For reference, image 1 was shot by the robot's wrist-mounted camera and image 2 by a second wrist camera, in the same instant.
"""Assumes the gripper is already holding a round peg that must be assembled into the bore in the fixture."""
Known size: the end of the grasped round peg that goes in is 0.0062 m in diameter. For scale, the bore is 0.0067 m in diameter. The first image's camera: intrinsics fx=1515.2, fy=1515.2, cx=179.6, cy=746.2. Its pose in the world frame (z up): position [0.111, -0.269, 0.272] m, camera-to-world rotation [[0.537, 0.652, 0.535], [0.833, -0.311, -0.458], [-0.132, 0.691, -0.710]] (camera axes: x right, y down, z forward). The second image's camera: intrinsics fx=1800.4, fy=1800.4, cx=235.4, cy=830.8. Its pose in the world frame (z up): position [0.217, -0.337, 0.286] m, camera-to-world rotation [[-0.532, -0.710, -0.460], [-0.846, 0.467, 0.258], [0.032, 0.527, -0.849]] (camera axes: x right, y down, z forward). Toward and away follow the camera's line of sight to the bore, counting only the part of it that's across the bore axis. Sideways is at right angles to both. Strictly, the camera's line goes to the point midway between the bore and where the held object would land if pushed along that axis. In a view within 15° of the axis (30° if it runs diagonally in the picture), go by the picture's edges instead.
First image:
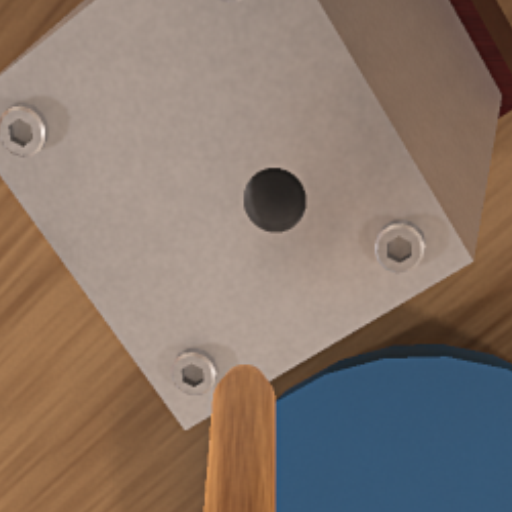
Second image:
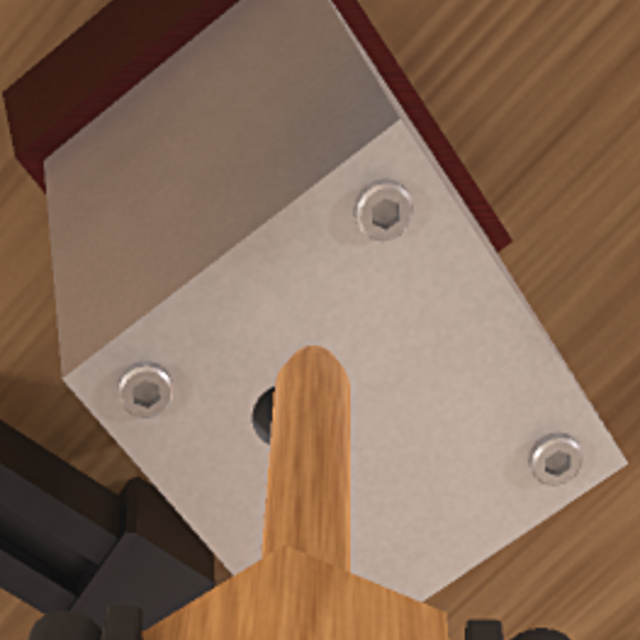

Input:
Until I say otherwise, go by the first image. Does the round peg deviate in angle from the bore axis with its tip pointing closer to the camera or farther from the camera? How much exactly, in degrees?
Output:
farther, 4°
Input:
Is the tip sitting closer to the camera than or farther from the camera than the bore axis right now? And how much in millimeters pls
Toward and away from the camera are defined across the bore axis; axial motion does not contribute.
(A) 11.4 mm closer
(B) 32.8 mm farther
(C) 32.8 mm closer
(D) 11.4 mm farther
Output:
D
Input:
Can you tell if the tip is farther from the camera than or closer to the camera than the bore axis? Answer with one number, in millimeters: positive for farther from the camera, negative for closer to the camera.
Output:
11.4
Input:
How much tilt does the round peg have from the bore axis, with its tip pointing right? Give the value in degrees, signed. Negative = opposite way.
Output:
-9
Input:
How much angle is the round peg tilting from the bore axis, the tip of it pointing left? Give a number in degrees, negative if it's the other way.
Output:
9
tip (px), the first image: (244,384)
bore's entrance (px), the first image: (274,200)
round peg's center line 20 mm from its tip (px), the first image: (240,478)
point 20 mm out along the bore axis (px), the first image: (240,269)
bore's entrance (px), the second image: (286,416)
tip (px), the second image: (313,369)
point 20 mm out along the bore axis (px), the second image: (317,515)
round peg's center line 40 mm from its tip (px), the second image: (303,619)
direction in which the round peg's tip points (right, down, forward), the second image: [0.05, -0.61, 0.79]
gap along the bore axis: 17.9 mm
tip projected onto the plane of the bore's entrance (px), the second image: (284,289)
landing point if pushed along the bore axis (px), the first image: (273,315)
